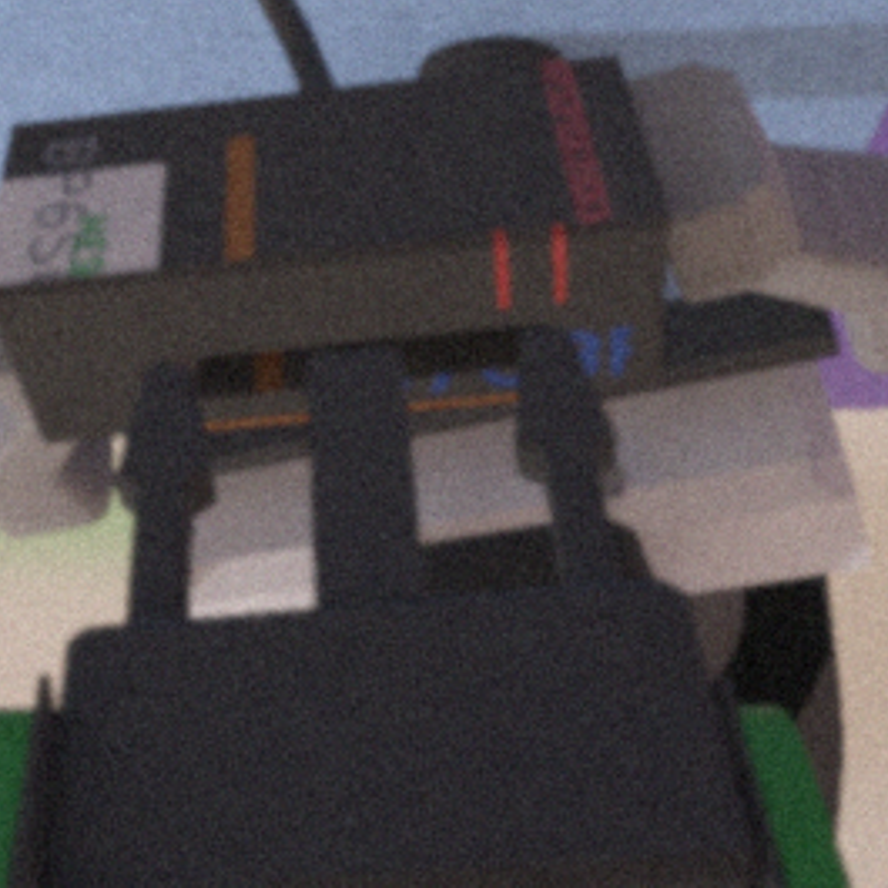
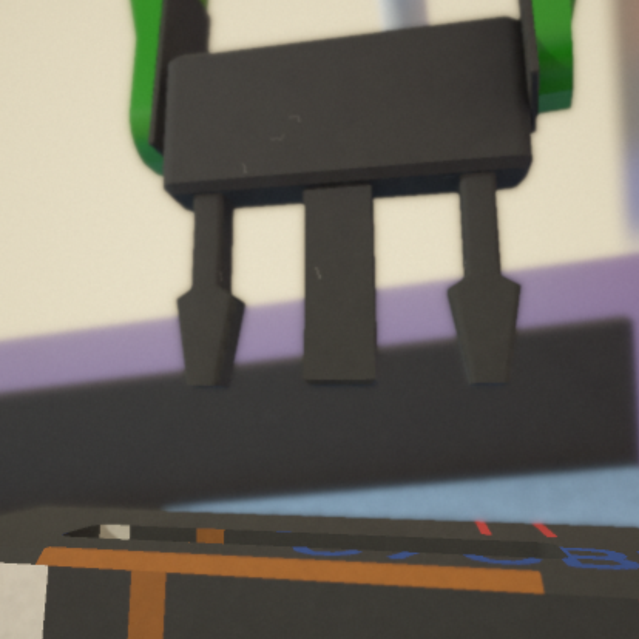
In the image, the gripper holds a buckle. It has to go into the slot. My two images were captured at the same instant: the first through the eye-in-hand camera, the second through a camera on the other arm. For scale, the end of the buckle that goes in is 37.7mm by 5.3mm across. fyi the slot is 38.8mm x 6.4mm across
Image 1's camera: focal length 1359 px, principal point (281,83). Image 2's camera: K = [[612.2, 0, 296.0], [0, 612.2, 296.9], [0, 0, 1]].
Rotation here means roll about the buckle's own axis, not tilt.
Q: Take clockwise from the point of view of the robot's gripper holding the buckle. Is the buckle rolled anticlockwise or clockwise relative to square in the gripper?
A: anticlockwise
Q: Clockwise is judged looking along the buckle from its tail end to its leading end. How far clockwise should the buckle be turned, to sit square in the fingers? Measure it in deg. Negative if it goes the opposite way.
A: +8
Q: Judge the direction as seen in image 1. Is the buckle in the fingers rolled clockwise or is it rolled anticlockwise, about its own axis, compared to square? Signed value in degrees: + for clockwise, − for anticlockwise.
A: -8
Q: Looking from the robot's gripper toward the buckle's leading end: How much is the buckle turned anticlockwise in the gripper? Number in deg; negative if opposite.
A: +8
